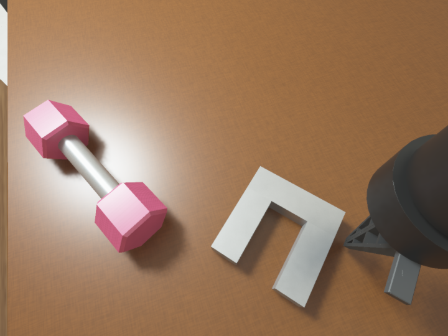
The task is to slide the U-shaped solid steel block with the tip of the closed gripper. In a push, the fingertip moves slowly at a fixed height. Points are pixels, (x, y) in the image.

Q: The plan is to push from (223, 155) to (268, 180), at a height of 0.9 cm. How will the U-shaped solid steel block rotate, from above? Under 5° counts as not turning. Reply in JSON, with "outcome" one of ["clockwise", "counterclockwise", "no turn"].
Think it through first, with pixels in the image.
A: In the image, it goes mostly right.
The center of mass is at (280, 226).
The push's line passes above the center of mass.
Pushing right, above the center of mass, turns it clockwise.
Answer: {"outcome": "clockwise"}
